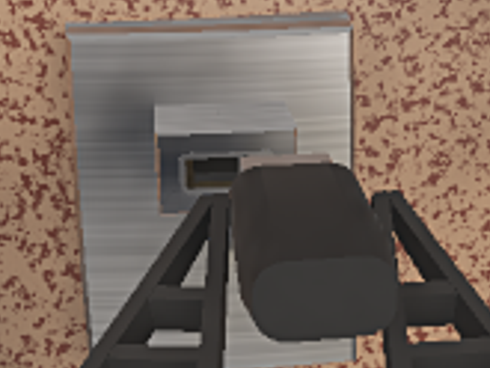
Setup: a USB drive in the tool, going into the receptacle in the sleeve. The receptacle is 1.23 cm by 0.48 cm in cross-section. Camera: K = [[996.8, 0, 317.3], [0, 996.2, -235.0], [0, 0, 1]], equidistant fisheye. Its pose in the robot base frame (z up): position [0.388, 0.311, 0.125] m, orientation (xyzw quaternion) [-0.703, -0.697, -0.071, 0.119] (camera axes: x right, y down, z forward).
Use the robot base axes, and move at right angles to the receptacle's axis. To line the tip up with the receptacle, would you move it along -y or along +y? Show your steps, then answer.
Move right ≈ -7.7 mm, along [-0.23, 0.97, 0.11]
Move farther from the camera ≈ 2.7 mm, along [0.97, 0.23, 0.03]
y: -7.7 × 0.97 + 2.7 × 0.23 = -6.8 mm
=> -y
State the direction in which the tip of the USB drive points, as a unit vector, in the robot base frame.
[0.00, 0.14, -0.99]
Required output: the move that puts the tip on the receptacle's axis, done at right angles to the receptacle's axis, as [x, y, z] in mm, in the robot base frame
[4.4, -6.8, -0.8]
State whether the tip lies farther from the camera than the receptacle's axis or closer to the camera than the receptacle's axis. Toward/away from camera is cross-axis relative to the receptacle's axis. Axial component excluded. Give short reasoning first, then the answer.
Tip at (284, 170), receptacle at (227, 172)
Gap along the axis ≈ 12.7 mm
Pushed straight in, it lands at (273, 142)
Its miss has a component of 17.3 px closer to the camera
Scale that way ≈ 6.37 px/mm
Offset = 17.3 / 6.37 = 2.7 mm
=> closer
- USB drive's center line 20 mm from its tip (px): (301, 226)
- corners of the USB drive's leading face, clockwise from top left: (238, 156), (329, 151), (329, 182), (239, 187)
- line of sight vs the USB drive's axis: 20°
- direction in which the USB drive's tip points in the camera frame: [-0.13, 0.07, 0.99]
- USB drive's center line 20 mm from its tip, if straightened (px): (306, 225)
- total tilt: 1°
